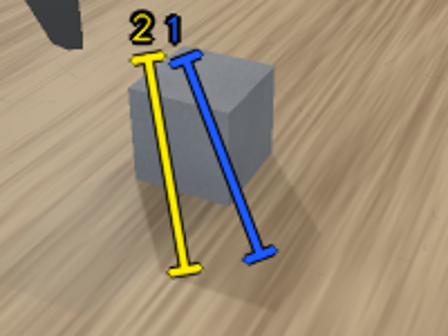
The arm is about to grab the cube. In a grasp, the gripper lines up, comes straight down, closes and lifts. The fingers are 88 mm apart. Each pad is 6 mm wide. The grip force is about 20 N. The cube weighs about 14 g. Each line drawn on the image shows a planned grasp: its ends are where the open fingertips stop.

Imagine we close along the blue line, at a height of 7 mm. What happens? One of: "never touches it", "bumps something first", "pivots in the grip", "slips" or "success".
success
